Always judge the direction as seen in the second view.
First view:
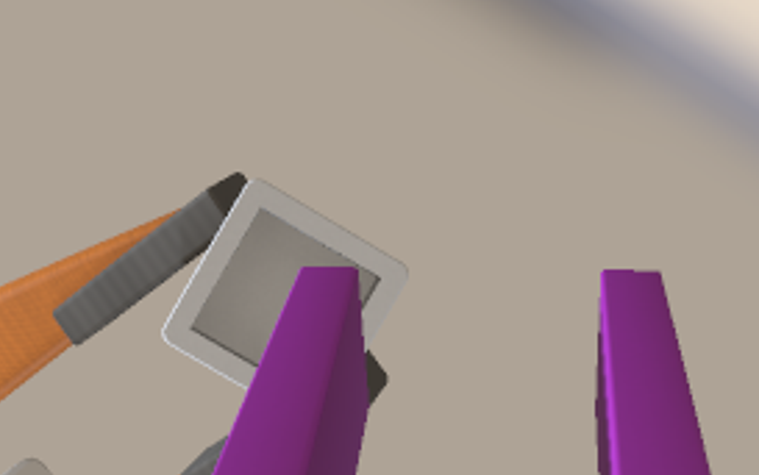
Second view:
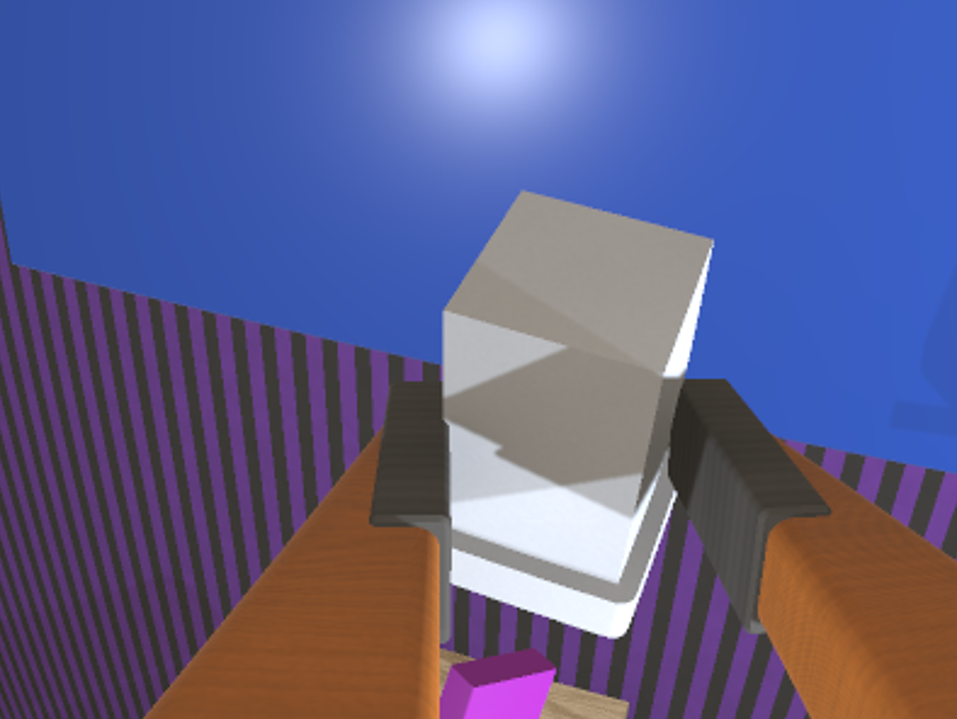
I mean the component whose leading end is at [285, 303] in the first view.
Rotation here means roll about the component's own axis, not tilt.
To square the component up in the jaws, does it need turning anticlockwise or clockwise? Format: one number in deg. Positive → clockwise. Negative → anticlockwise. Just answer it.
-24
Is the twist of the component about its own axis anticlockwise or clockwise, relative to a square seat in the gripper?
clockwise
